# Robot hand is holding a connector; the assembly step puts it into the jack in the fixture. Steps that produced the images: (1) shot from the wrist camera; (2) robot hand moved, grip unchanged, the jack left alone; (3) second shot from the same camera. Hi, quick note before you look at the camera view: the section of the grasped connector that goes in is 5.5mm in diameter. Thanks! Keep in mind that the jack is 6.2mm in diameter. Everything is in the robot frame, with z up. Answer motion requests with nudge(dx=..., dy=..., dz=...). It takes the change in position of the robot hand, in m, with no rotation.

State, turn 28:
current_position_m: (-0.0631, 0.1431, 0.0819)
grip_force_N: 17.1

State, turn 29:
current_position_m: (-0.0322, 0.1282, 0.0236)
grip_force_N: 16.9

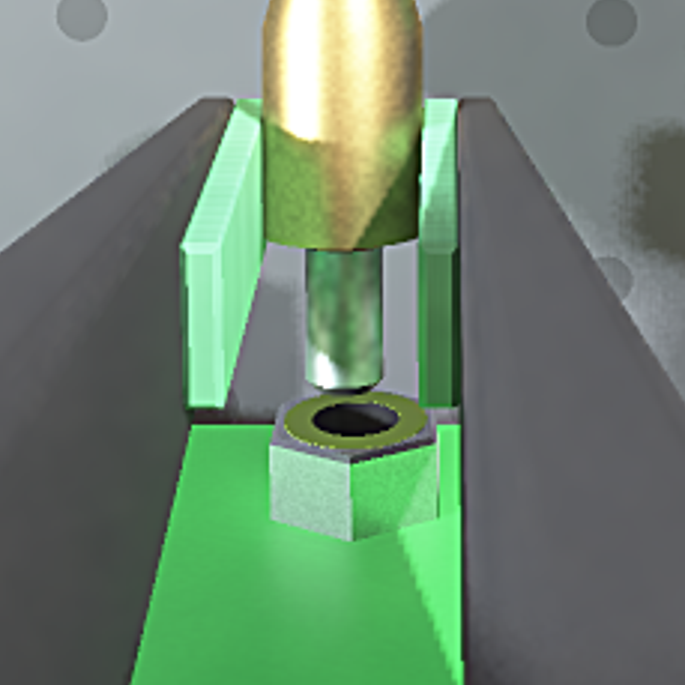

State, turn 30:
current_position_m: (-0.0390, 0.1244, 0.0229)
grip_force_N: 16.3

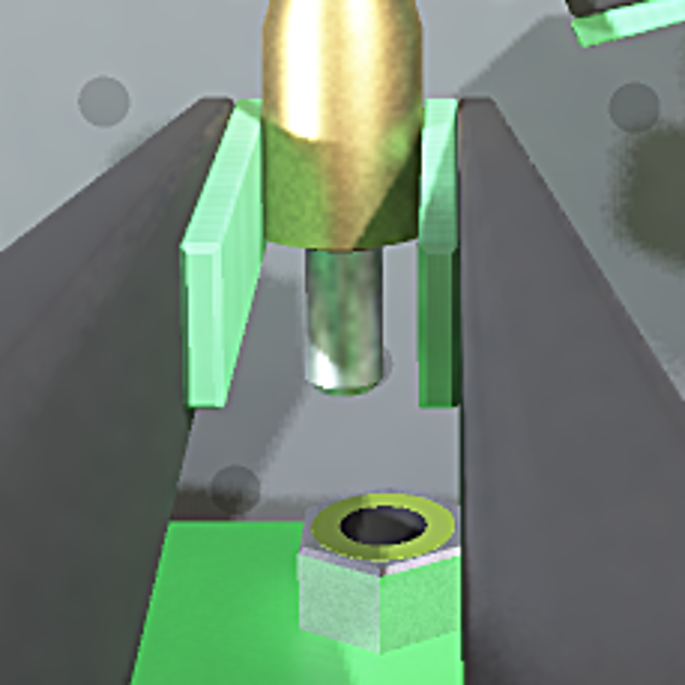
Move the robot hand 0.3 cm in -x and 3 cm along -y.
nudge(dx=-0.0030, dy=-0.0300, dz=0.0000)
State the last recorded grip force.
16.3 N
